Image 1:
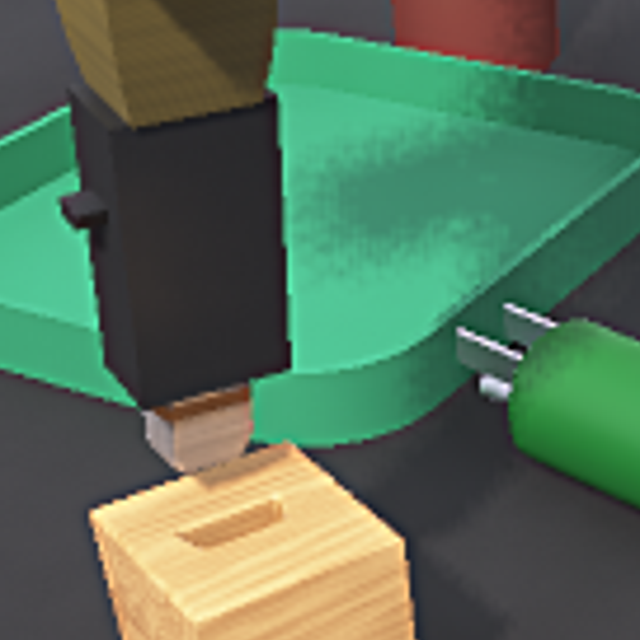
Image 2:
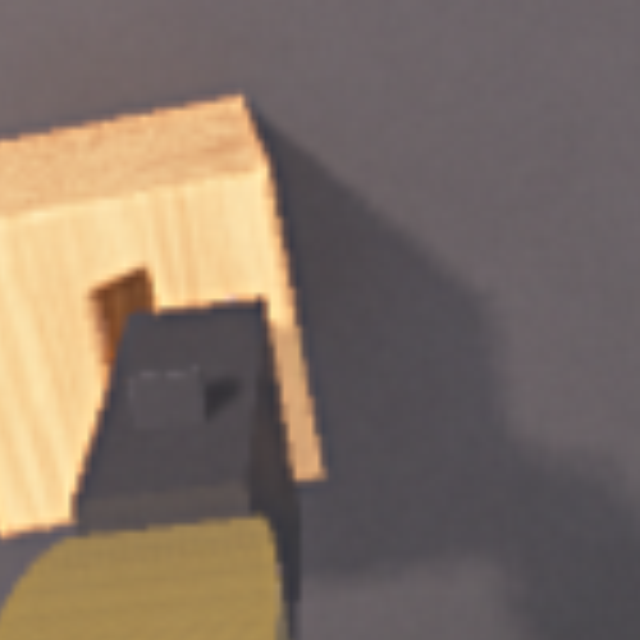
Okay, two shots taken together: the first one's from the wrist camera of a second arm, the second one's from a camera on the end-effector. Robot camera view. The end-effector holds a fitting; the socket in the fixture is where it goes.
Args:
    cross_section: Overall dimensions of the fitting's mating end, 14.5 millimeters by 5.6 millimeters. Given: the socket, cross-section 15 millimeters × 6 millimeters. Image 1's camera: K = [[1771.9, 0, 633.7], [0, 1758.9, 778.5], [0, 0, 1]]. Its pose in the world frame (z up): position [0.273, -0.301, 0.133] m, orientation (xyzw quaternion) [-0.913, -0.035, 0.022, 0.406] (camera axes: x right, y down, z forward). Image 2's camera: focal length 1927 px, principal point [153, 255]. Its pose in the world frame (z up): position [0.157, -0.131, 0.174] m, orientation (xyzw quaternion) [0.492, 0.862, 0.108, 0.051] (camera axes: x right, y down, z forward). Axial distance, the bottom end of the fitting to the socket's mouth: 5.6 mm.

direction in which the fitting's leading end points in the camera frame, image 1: [-0.10, 0.69, 0.71]

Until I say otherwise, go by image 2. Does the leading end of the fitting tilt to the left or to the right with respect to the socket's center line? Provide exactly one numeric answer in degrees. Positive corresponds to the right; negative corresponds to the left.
7

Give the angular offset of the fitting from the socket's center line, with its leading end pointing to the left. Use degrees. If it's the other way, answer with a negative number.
-7
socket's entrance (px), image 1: [236, 522]

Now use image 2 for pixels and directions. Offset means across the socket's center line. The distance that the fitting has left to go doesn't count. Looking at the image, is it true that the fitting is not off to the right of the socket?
No

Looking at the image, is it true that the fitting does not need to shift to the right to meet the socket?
Yes
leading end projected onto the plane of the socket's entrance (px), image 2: [222, 342]
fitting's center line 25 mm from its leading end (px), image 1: [192, 297]
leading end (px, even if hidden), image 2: [225, 359]
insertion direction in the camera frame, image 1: [0.01, 0.74, 0.67]

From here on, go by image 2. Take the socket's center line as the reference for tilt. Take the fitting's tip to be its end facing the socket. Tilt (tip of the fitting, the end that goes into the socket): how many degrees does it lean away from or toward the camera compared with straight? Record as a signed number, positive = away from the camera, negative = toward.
-3°
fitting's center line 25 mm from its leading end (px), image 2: [208, 469]
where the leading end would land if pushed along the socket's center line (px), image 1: [214, 493]
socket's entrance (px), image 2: [133, 349]
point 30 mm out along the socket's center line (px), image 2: [135, 456]
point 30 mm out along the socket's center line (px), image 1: [197, 321]
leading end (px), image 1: [207, 458]
